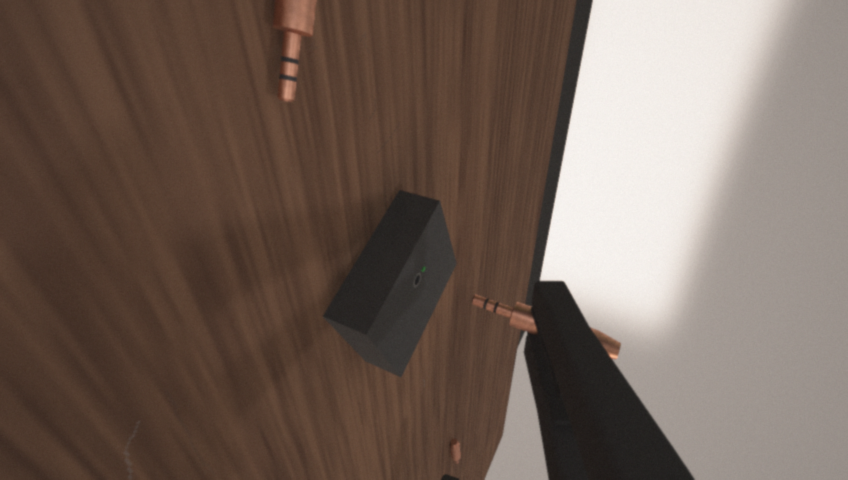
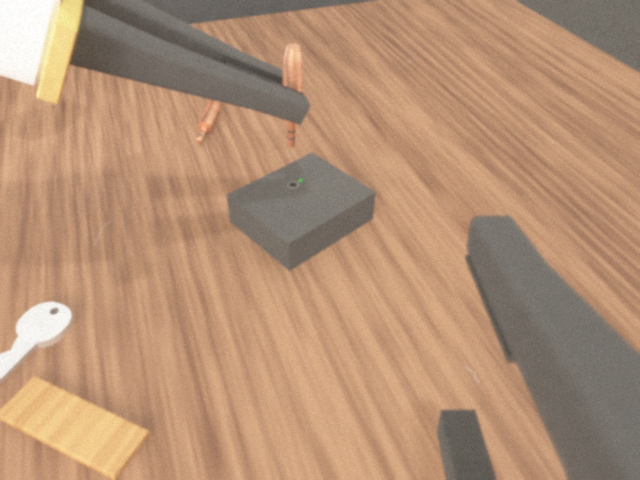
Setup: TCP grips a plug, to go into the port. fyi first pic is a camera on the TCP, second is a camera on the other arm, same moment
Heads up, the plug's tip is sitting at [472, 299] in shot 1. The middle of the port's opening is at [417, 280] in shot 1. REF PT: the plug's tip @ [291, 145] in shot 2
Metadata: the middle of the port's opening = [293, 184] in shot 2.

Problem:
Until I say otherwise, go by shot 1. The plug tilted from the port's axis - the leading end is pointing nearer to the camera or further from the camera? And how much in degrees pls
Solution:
3° nearer
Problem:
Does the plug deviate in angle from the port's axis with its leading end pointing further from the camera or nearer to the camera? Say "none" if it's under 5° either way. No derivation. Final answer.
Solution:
none
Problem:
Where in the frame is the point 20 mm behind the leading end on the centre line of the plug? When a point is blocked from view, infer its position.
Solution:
[532, 320]
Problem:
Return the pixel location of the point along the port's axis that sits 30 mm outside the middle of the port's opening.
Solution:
[498, 308]
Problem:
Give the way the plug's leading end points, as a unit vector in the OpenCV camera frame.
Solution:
[-0.90, -0.29, 0.34]
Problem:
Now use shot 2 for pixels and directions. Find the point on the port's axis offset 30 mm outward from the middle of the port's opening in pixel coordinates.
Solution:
[291, 129]
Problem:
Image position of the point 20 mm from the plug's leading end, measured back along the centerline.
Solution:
[291, 106]
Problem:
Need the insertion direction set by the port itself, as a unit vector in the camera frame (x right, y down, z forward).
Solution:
[-0.01, 0.74, 0.68]
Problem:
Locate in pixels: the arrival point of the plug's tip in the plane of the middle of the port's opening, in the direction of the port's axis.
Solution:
[292, 184]
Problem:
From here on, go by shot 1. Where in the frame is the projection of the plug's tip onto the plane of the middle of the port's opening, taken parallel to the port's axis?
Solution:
[416, 279]
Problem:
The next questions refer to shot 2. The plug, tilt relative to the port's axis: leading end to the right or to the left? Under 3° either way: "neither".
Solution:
neither
